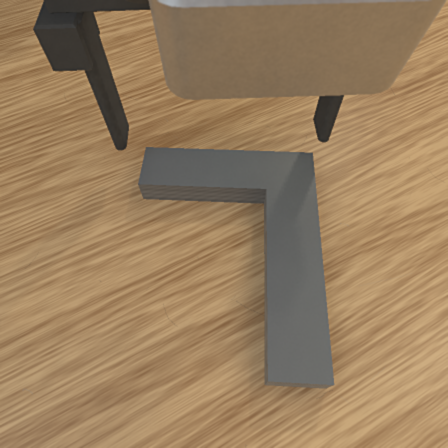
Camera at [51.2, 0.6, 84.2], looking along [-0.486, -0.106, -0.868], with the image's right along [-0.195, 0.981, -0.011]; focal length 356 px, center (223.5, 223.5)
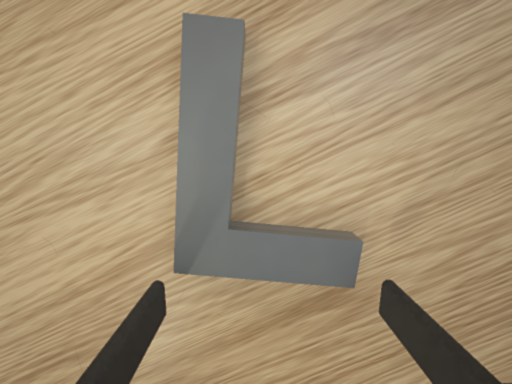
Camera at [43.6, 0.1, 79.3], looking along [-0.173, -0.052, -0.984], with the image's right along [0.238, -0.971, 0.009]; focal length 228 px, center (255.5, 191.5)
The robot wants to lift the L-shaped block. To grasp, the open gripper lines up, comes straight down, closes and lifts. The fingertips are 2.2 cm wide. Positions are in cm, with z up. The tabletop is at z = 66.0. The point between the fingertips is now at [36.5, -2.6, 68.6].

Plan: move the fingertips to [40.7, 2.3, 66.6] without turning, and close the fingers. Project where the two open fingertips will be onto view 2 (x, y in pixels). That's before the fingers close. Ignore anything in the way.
[105, 191] and [301, 191]

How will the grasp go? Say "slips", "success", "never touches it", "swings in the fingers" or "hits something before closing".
success
